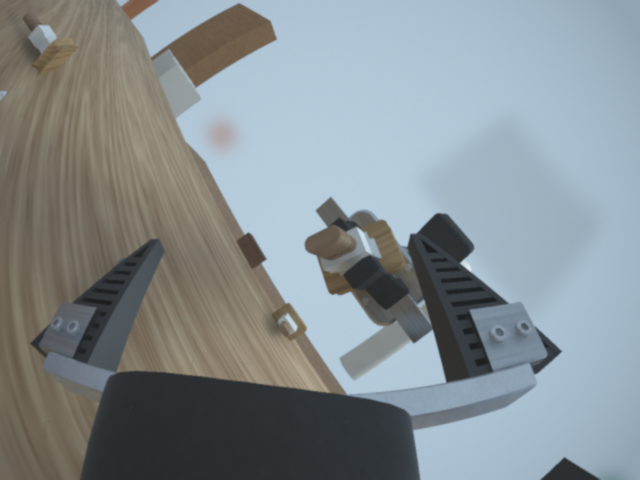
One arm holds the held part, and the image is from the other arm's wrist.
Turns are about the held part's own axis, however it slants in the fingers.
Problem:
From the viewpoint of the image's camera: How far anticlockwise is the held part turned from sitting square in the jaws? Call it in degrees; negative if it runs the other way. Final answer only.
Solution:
-16
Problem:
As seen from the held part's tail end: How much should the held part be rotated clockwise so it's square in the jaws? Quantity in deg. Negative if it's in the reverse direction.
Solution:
+16
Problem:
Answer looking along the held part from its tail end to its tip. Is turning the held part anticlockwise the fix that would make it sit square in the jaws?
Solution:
No
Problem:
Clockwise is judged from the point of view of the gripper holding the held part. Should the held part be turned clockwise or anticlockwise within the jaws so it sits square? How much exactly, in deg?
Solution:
Clockwise, 16°
